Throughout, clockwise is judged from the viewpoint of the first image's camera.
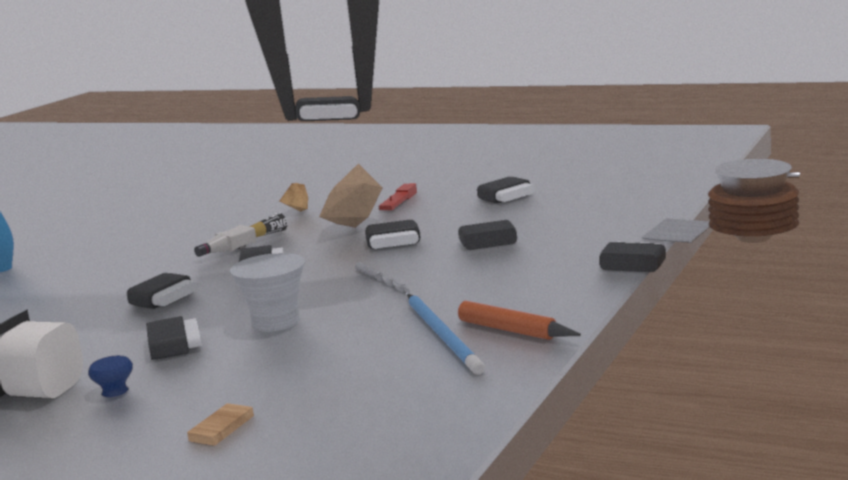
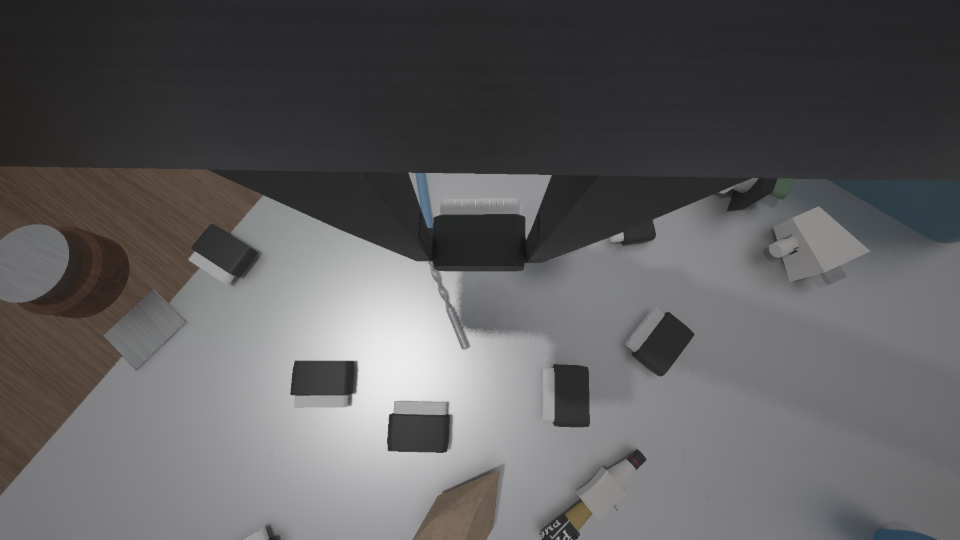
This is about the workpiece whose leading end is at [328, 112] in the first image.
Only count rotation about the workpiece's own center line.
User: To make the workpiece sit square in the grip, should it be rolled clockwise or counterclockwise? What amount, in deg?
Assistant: 5° counterclockwise
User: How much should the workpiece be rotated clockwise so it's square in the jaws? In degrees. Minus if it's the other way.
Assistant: -5
